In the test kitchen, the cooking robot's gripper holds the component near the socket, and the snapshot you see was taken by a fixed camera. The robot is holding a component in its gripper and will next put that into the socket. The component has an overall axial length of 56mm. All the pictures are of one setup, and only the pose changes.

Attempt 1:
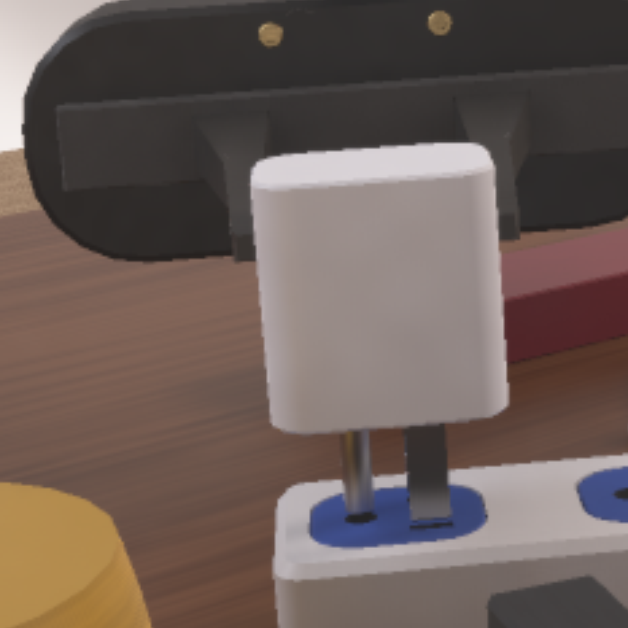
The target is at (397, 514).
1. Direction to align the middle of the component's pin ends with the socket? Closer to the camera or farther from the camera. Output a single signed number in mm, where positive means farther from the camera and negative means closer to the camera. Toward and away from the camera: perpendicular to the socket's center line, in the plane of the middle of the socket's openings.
0.0
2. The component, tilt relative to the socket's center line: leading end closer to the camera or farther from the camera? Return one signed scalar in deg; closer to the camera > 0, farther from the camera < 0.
0
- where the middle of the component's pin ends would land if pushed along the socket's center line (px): (397, 514)
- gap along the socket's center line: 1.2 mm

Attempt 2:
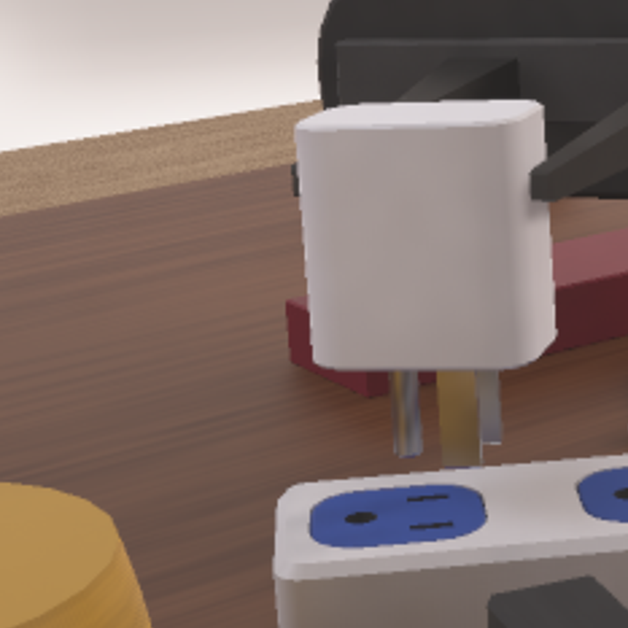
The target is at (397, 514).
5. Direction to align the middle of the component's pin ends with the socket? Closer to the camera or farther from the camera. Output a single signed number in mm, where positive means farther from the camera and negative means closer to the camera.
-7.2
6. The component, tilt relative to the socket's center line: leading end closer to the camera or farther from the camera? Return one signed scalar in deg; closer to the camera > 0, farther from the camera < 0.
2
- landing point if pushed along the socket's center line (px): (446, 495)
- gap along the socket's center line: 7.0 mm

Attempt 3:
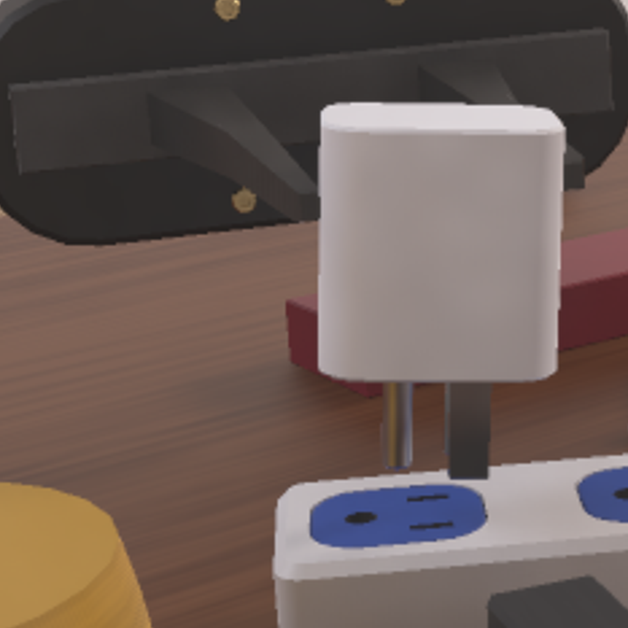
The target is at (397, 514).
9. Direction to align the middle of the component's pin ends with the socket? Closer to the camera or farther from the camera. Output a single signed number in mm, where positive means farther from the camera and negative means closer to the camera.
0.8
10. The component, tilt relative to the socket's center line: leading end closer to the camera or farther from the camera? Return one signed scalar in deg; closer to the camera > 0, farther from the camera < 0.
1
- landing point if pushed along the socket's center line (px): (436, 513)
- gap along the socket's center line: 8.0 mm

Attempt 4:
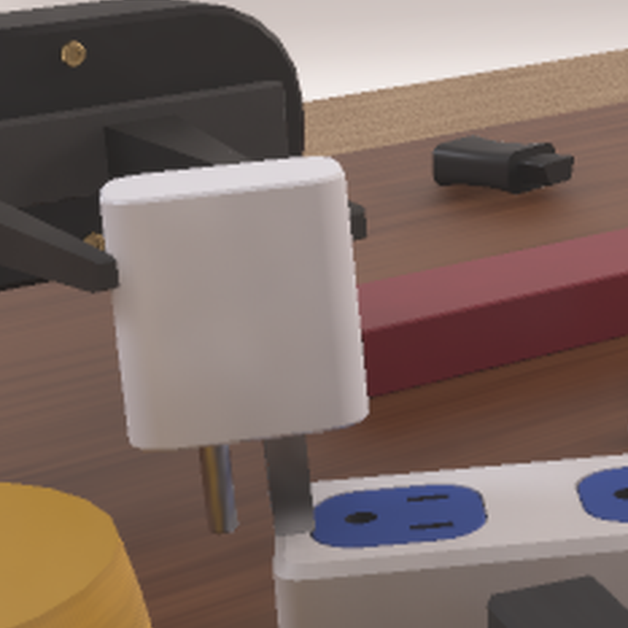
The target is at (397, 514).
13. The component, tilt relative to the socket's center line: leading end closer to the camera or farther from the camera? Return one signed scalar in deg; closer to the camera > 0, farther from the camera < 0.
2
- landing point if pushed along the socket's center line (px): (260, 527)
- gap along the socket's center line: 0.4 mm
